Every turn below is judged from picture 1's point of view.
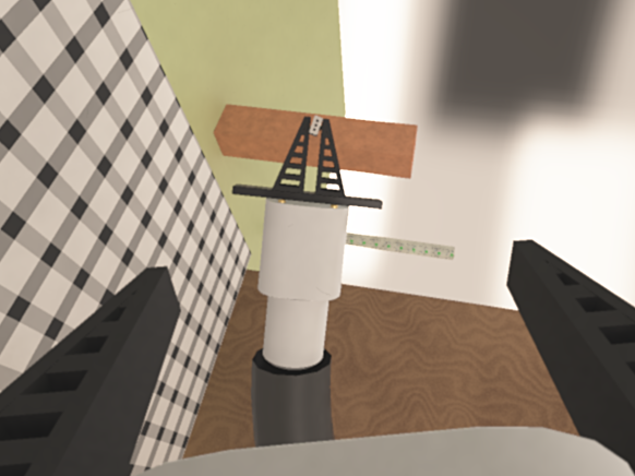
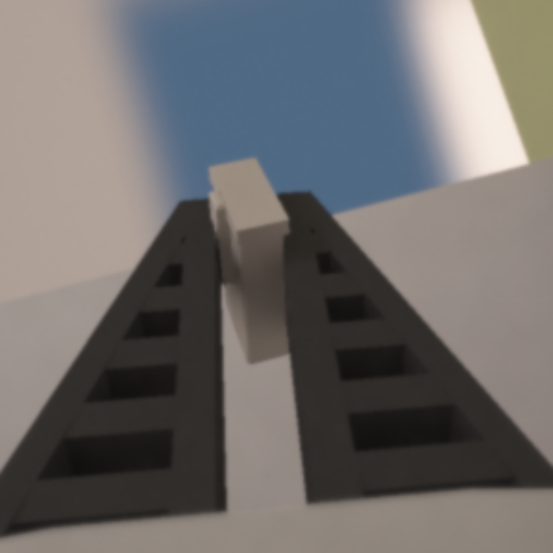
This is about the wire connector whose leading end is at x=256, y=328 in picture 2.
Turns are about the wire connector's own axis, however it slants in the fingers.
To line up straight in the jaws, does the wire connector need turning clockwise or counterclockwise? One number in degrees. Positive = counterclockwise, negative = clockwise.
13
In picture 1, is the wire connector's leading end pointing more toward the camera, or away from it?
Toward
